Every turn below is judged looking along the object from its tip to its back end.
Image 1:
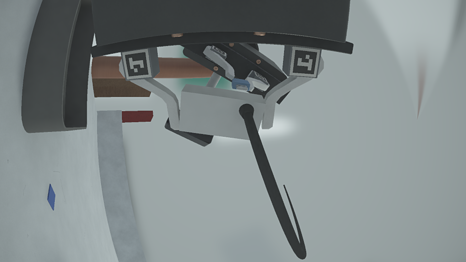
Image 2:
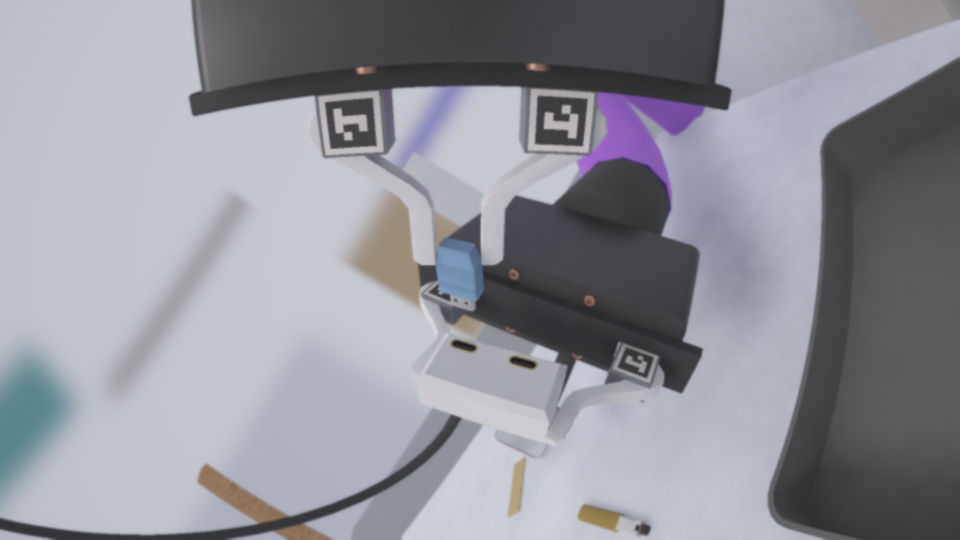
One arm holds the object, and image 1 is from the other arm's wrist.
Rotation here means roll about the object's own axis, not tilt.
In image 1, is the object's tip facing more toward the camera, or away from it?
Toward

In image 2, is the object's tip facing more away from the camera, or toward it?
Away

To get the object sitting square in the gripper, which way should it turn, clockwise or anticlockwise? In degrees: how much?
Clockwise, 24 deg
